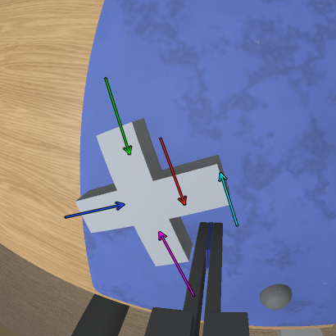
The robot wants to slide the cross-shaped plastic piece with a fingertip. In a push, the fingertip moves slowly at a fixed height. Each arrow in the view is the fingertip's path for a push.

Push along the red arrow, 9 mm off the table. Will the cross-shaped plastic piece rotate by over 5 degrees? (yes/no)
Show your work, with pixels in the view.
The push goes from [160, 138] to [184, 204].
In the view, it goes mostly down.
The center of mass is at [147, 198].
The push's line passes right of the center of mass.
Pushing down, right of the center of mass, turns it clockwise.
Answer: yes
